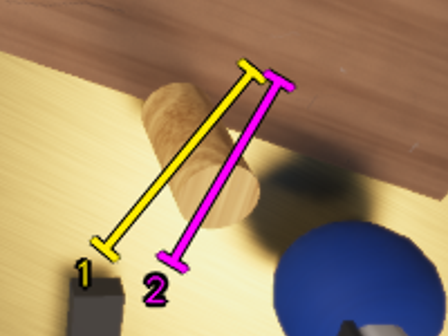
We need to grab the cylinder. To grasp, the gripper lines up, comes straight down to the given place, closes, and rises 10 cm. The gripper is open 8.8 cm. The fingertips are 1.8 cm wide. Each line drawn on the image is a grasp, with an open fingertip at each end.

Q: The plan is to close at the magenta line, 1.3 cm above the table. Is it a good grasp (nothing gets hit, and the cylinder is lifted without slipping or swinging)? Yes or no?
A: No
